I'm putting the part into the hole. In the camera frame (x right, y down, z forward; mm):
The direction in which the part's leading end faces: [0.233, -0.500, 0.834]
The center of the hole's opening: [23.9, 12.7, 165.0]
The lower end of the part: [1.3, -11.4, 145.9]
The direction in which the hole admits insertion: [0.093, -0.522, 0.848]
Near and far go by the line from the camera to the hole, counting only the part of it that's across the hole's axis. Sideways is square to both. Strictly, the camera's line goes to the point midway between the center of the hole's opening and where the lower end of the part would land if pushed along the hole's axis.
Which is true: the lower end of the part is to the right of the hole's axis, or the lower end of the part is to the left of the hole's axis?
Left

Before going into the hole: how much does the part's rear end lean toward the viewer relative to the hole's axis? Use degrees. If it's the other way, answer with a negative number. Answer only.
1

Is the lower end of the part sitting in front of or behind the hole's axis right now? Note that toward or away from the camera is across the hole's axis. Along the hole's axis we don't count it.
In front

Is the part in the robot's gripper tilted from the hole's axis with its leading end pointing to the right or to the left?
Right
